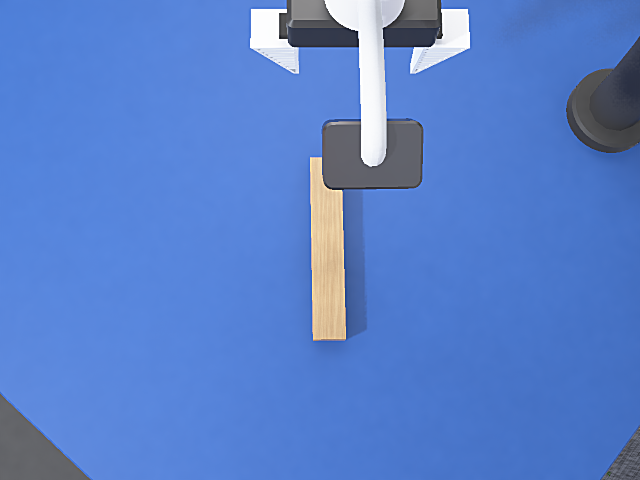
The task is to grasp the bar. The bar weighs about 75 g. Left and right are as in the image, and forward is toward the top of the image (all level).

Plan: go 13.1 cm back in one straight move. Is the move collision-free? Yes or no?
Yes
